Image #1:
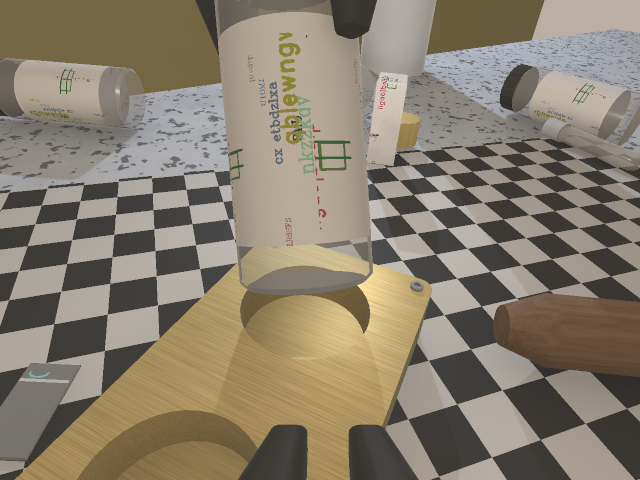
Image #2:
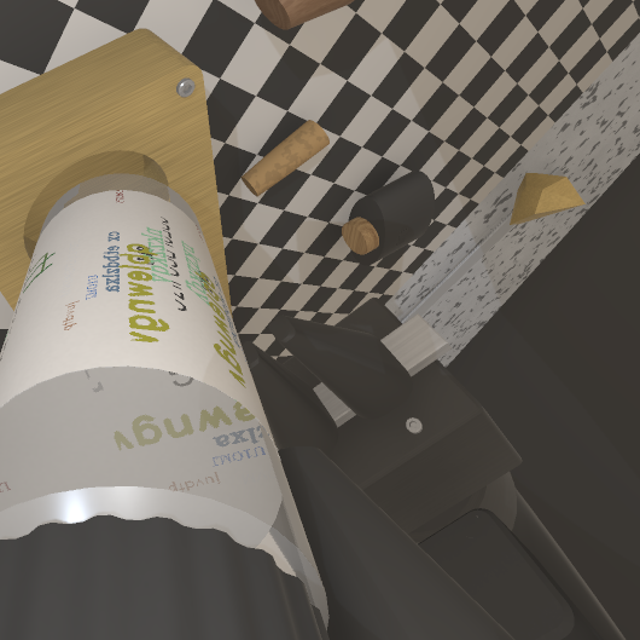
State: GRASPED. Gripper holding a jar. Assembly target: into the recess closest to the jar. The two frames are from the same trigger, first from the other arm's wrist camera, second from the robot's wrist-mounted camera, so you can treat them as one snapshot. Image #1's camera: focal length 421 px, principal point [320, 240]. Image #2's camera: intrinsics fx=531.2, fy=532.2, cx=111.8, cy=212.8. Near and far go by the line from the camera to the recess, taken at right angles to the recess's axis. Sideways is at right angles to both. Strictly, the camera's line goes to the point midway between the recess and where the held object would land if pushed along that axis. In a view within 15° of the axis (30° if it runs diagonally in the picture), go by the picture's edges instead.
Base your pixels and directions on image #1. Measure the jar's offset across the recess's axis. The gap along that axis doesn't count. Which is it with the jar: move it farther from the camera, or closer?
Move it farther from the camera, 0.7 mm.
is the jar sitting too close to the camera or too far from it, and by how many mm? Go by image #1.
too close to the camera, 0.7 mm
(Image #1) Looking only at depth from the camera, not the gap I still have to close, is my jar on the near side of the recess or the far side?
It's on the near side.
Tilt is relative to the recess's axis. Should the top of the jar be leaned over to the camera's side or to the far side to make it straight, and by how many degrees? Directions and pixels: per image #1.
To the camera's side, 31 degrees.
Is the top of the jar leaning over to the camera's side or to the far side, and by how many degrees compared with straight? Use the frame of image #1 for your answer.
To the far side, 31 degrees.
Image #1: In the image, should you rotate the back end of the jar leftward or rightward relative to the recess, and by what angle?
Rightward, 7°
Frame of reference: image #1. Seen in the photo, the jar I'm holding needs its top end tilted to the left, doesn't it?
No
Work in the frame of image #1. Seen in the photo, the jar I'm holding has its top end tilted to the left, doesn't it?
Yes
